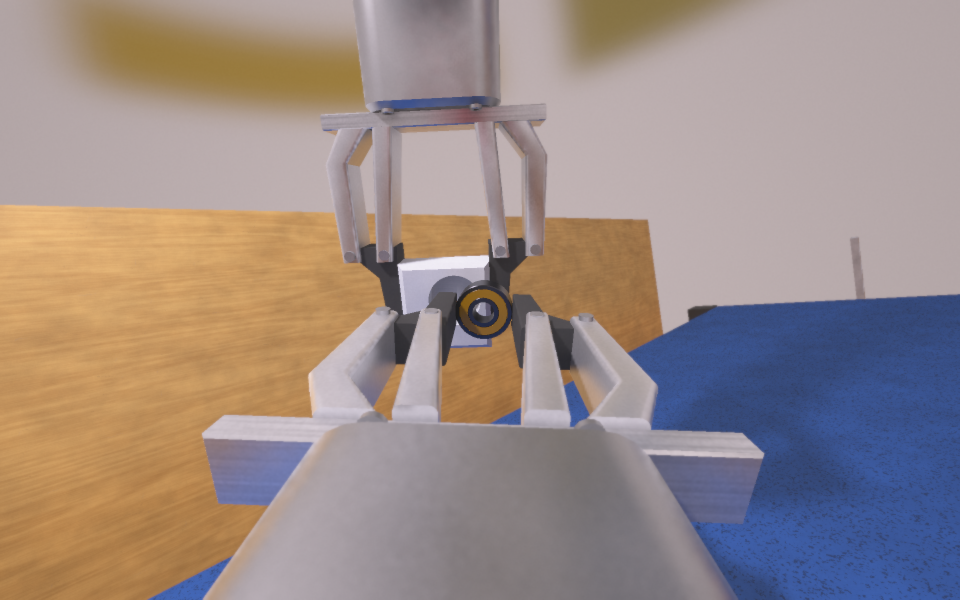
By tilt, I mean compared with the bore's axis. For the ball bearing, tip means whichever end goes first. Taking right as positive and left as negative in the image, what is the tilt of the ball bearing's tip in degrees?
6°
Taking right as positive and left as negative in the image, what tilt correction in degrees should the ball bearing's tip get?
-6°
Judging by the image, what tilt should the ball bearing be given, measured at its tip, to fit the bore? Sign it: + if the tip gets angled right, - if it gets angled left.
-6°
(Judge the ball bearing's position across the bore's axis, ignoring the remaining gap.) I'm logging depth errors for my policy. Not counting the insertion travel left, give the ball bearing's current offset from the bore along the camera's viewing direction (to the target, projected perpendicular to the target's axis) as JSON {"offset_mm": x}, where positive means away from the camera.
{"offset_mm": -2}
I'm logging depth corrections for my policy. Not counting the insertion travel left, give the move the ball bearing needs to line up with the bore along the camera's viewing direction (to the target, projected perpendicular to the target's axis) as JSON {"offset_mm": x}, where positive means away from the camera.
{"offset_mm": 2}
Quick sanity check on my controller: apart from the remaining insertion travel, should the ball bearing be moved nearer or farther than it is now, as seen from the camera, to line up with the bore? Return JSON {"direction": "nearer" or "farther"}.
{"direction": "farther"}
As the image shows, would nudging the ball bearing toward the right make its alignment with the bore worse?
Yes
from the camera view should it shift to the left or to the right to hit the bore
to the left
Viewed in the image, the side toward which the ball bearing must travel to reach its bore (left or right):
Left
